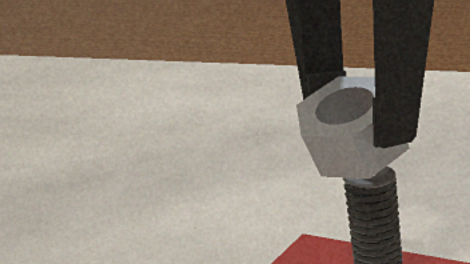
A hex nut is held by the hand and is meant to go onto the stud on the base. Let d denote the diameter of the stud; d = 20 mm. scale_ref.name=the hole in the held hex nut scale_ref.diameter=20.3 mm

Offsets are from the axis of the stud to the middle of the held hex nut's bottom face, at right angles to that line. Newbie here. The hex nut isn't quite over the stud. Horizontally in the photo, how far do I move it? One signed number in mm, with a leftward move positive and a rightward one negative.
-1.6 mm
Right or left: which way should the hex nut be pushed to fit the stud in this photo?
It should be pushed to the right.
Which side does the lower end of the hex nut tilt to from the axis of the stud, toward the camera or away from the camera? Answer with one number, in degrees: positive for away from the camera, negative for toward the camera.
13
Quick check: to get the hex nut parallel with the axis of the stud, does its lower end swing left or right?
Left
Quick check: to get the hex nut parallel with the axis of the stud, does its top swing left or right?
Right
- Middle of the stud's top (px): (369, 173)
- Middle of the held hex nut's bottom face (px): (361, 147)
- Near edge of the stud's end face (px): (370, 184)
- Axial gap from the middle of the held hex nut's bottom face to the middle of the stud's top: 9.8 mm
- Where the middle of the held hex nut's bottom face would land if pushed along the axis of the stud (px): (364, 174)
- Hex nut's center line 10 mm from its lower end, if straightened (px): (358, 119)
